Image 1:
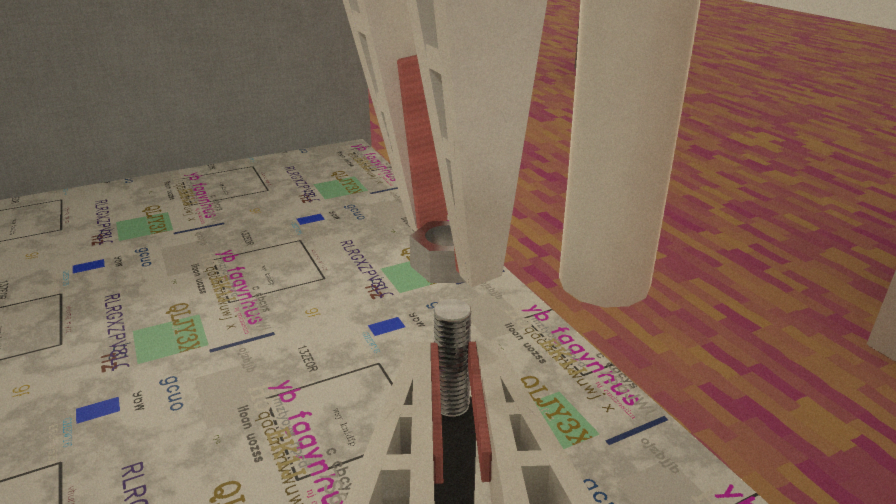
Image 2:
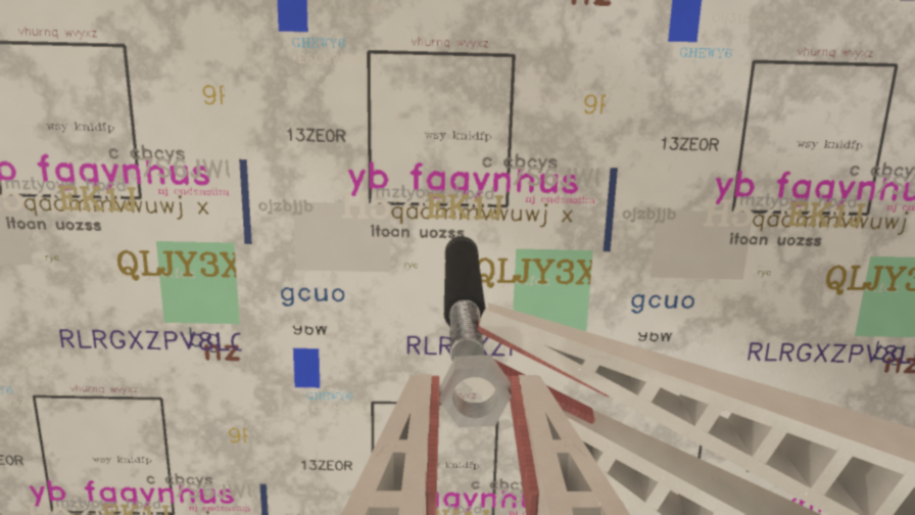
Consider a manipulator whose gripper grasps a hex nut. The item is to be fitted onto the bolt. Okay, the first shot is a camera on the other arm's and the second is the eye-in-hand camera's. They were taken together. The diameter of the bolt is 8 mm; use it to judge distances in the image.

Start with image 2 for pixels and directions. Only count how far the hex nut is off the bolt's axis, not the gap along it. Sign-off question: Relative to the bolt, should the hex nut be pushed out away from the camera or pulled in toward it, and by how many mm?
In toward the camera, 2 mm
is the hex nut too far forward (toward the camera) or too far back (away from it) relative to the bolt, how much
too far back, 2 mm
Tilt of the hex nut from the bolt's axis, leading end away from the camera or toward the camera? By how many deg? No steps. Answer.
2° away
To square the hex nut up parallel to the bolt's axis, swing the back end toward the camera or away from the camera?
Away
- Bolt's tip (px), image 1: (452, 308)
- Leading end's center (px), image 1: (448, 267)
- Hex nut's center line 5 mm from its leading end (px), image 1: (448, 243)
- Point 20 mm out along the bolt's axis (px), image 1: (452, 221)
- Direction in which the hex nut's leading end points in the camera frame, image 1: [-0.01, 0.89, 0.46]
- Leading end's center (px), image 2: (475, 383)
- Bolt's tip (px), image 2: (467, 354)
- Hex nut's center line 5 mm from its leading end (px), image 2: (474, 393)
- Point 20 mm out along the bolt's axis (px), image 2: (469, 396)
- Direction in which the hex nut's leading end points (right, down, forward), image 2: [0.03, -0.25, 0.97]
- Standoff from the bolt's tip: 11 mm
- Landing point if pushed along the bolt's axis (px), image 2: (473, 361)
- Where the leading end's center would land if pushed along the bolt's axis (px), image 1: (448, 314)
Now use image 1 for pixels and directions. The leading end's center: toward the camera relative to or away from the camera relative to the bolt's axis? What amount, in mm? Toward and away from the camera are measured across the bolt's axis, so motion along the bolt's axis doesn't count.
2 mm toward
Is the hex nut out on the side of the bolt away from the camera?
No
